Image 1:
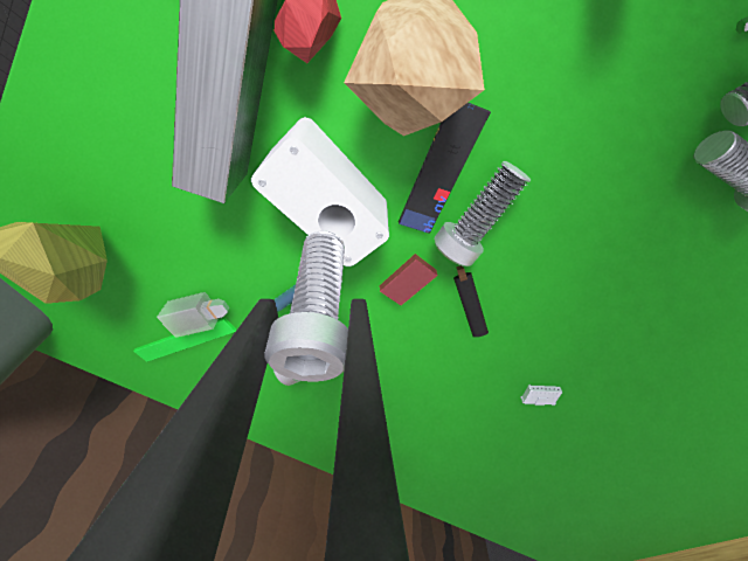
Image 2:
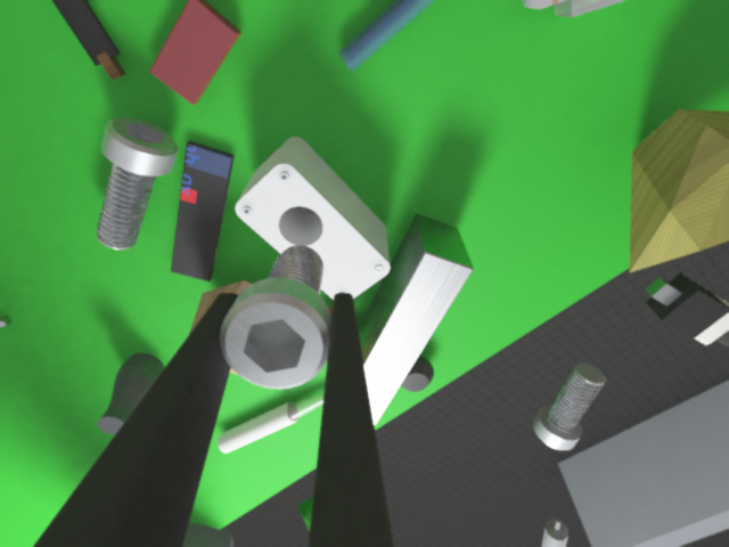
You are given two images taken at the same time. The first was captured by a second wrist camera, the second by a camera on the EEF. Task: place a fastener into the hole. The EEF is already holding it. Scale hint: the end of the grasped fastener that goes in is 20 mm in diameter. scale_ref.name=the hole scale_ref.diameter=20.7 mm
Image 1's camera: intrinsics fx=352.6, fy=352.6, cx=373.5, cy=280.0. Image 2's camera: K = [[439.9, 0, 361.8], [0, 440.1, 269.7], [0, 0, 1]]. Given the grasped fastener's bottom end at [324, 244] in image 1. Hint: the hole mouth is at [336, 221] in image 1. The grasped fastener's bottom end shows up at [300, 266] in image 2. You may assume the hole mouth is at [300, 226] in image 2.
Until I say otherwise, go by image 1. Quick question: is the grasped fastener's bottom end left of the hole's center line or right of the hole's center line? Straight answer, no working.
left
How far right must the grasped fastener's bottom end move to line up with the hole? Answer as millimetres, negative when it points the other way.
3.7
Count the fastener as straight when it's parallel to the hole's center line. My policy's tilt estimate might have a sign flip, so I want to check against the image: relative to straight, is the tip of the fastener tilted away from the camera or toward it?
The tip is tilted toward the camera.
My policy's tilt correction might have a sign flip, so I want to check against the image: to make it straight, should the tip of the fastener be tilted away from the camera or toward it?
The tip should be tilted away from the camera.
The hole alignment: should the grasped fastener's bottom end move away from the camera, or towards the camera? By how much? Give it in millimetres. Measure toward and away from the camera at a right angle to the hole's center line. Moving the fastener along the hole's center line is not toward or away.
2.4 mm away
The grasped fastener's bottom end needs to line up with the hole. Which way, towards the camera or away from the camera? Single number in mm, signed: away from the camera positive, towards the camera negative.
2.4
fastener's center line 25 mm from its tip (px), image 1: [318, 284]
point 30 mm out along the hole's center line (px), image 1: [331, 251]
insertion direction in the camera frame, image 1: [0.00, -0.61, 0.79]
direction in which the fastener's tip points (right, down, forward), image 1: [0.02, -0.76, 0.65]
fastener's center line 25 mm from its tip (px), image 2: [292, 291]
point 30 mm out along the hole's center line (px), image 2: [292, 260]
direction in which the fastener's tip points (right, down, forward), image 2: [-0.02, -0.36, 0.93]
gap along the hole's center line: 29.4 mm
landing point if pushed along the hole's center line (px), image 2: [307, 232]
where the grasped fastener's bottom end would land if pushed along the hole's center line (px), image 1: [330, 216]
